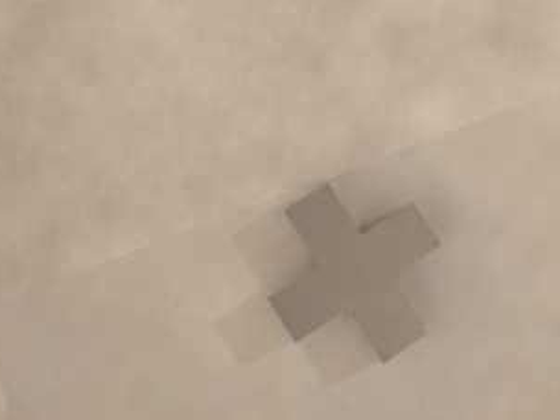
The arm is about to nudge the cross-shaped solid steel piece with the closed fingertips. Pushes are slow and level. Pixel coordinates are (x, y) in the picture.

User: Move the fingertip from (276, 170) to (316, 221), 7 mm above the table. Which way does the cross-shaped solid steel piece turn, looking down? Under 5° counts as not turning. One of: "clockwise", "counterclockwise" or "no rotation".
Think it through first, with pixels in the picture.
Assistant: In the picture, it goes mostly down.
The center of mass is at (355, 271).
The push's line passes through the center of mass.
Pushing down, through the center of mass, slides it with almost no turn.
Answer: no rotation
